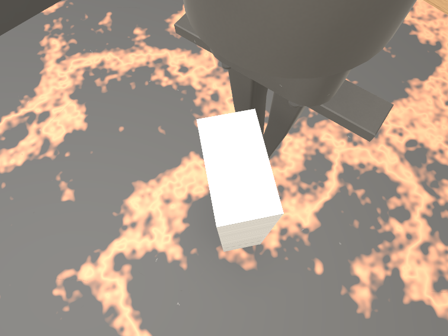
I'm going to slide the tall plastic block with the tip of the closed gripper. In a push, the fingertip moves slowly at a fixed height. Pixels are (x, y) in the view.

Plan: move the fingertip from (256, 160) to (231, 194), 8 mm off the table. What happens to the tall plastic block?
It slides, and turns counterclockwise by about 15° (seen from above).
